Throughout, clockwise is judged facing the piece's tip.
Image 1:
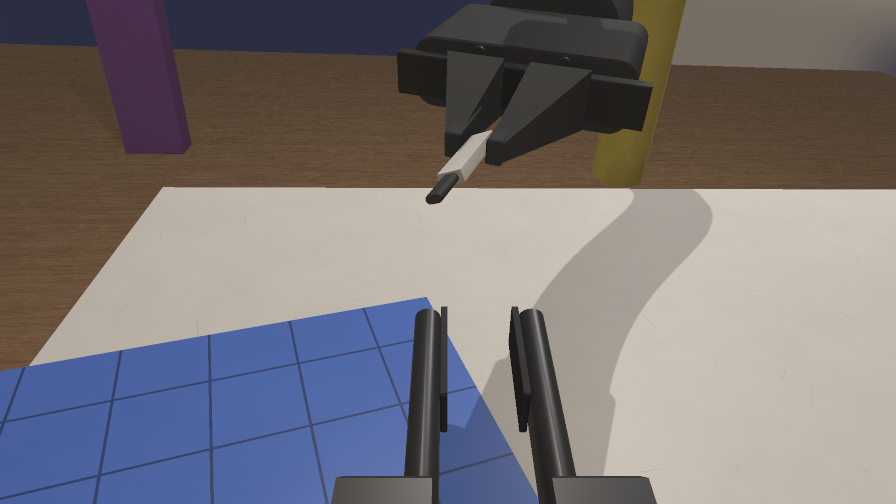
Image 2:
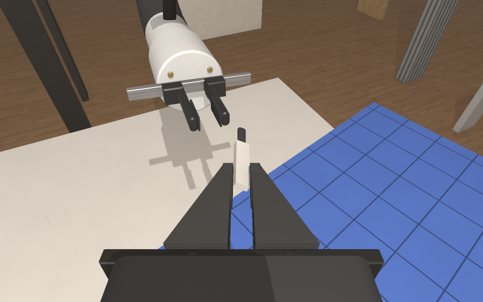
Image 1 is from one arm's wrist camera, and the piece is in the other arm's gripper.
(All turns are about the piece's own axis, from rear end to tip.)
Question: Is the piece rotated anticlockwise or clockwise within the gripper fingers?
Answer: anticlockwise
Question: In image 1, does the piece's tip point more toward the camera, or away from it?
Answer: toward
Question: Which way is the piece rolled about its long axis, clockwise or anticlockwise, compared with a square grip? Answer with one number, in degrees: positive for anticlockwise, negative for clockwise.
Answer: +24.9
